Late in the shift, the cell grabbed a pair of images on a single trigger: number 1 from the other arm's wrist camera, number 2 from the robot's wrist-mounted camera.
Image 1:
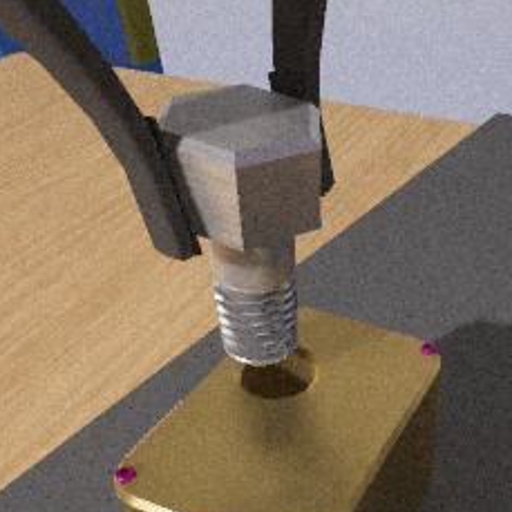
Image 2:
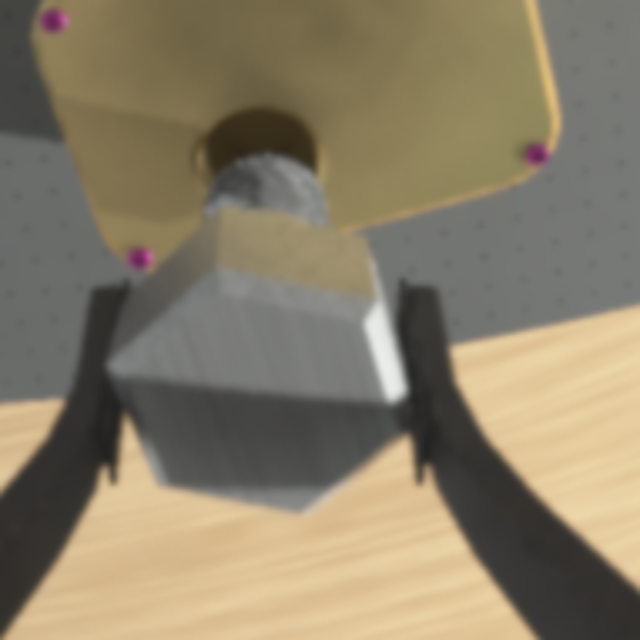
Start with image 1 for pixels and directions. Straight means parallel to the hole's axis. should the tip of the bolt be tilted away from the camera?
no
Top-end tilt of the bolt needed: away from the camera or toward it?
The top end needs tilting 4.0° away from the camera.
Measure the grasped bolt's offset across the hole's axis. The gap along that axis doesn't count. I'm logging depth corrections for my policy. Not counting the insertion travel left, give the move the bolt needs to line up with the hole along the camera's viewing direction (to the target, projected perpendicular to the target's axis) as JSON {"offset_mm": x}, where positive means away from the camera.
{"offset_mm": -3}
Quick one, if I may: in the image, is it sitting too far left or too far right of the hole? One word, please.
left
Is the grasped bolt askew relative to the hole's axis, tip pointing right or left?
Left
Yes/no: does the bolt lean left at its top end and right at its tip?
no
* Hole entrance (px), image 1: (278, 370)
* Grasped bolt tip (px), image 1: (261, 341)
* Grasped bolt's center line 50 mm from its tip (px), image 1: (244, 160)
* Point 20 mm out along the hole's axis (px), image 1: (269, 309)
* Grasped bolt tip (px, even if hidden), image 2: (265, 210)
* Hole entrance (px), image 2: (258, 165)
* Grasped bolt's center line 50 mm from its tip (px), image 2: (263, 367)
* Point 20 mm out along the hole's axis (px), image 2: (257, 222)
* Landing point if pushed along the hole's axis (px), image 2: (264, 187)
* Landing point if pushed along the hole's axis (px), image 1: (265, 366)
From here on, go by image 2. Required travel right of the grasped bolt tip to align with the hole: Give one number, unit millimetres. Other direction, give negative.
-1
